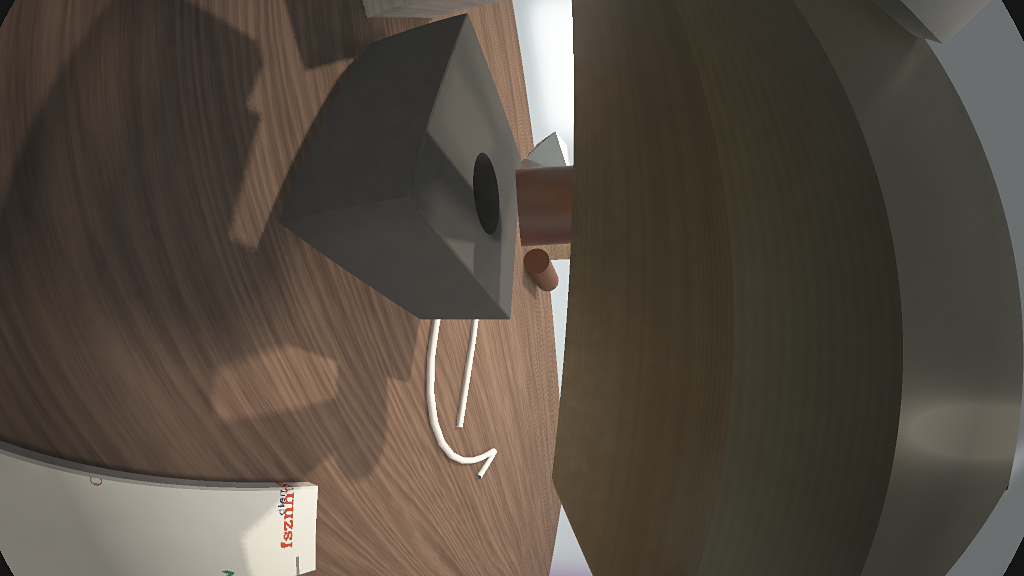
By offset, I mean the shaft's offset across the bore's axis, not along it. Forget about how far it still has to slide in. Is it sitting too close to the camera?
No
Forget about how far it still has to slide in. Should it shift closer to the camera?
Yes
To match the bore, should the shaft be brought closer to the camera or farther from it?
Closer
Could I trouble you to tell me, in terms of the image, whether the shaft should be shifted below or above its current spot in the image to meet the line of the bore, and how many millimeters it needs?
Above, 6.3 mm
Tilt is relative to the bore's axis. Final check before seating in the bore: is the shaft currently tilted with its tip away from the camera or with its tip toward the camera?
It is tilted with its tip 11° toward the camera.
